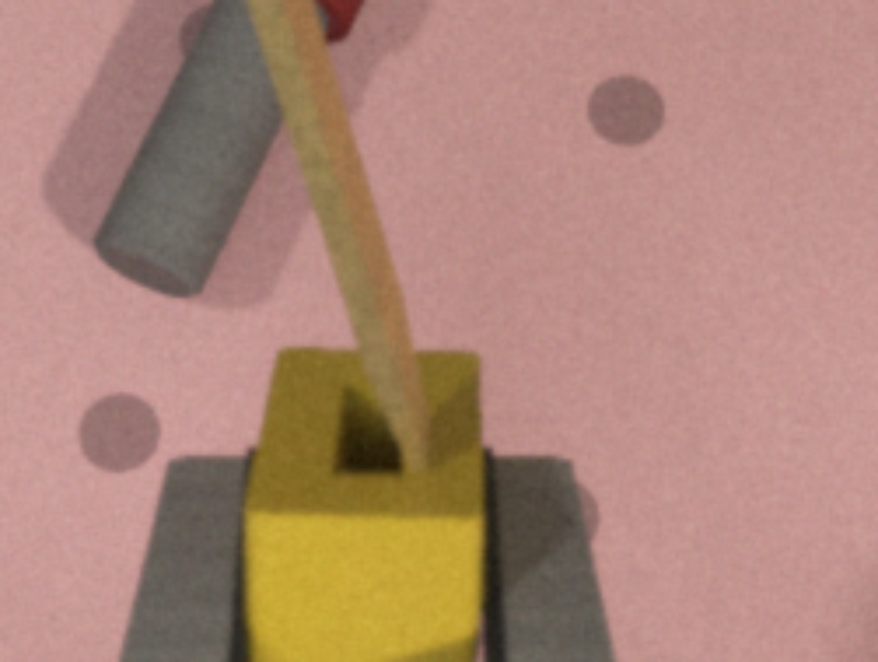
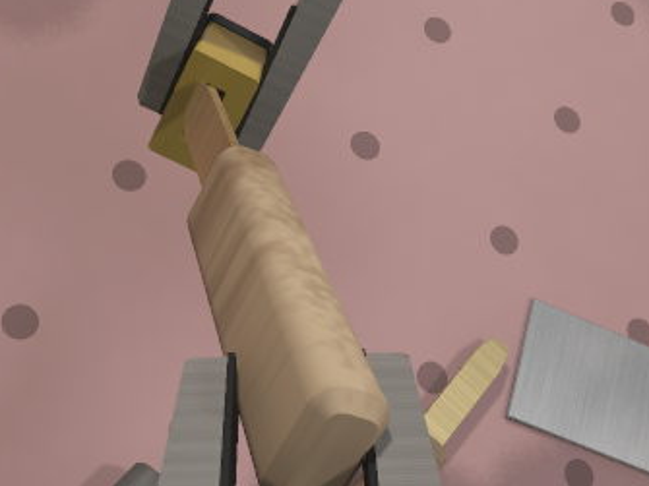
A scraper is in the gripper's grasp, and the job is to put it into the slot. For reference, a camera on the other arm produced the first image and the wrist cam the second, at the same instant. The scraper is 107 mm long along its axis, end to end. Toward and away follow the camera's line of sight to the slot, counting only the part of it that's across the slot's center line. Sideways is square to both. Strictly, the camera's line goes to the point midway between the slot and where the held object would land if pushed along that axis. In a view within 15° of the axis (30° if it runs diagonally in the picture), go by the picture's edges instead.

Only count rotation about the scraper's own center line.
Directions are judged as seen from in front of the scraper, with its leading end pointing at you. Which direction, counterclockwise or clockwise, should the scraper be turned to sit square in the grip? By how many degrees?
30° clockwise
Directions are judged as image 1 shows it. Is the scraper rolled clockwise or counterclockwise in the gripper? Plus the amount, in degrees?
30° clockwise
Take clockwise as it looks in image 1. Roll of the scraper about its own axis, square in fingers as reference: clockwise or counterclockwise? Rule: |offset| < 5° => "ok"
clockwise
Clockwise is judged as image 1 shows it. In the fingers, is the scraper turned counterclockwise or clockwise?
clockwise
